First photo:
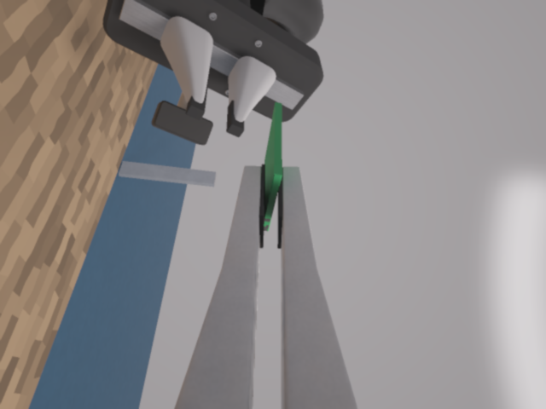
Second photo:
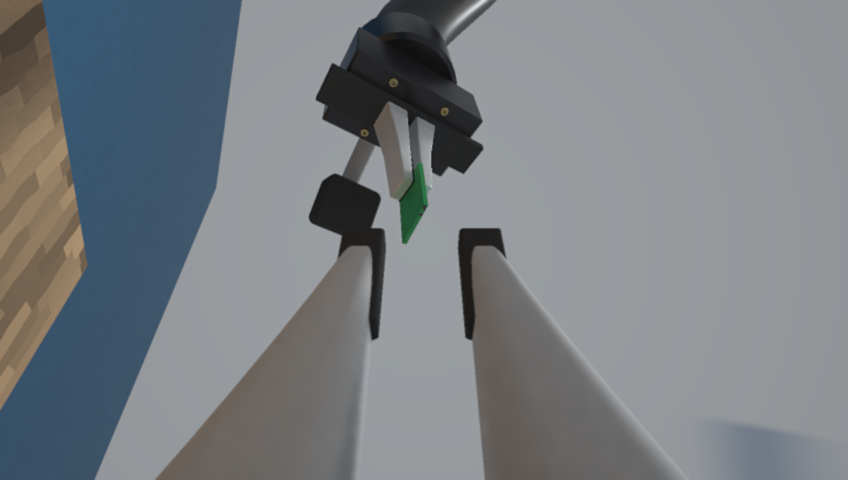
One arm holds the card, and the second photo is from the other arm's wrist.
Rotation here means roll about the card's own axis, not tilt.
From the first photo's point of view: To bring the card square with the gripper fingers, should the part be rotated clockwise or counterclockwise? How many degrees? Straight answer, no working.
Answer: counterclockwise, 8°
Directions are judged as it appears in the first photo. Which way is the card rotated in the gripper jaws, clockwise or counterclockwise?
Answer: clockwise
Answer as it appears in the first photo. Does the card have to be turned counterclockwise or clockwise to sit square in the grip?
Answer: counterclockwise
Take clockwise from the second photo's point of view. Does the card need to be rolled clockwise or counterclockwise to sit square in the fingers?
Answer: clockwise
